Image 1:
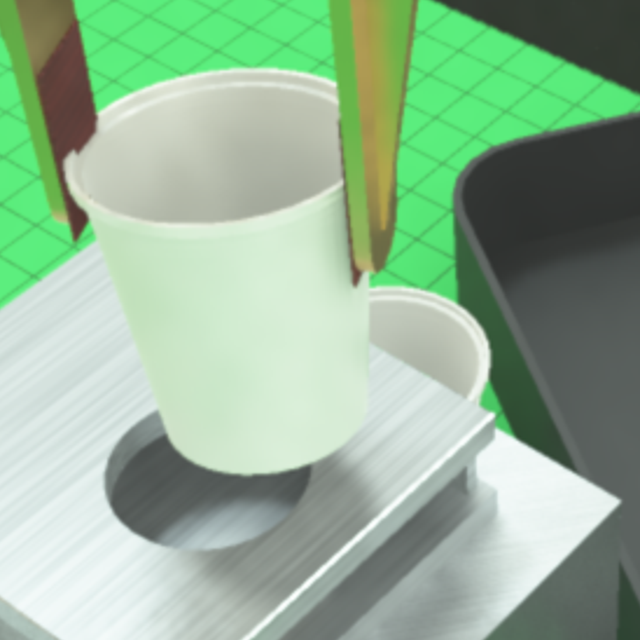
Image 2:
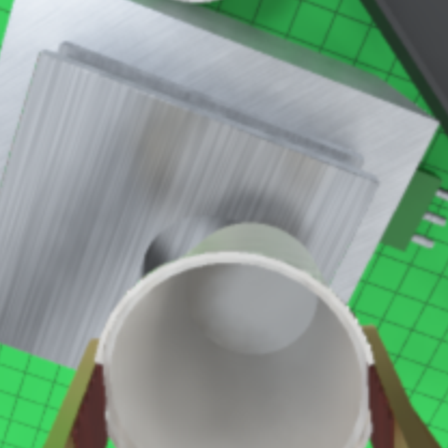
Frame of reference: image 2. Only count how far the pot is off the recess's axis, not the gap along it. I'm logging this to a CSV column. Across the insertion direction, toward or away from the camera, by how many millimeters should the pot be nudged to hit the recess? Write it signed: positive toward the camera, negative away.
-4

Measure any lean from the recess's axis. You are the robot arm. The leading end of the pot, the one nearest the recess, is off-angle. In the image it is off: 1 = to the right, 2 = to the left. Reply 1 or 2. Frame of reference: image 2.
1

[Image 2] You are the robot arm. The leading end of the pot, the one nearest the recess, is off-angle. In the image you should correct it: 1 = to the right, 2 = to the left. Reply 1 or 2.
2

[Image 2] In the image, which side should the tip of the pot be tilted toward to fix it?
Left

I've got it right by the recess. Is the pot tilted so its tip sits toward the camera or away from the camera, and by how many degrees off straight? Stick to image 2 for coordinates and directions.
Tip away from the camera, 8°

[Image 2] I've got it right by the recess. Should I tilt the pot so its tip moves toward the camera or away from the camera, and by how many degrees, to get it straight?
Tip toward the camera, 8°

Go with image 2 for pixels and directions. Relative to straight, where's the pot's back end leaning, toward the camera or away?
It's leaning toward the camera.

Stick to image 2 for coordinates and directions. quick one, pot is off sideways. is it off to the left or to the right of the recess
to the right

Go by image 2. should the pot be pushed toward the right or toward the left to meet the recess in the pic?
toward the left
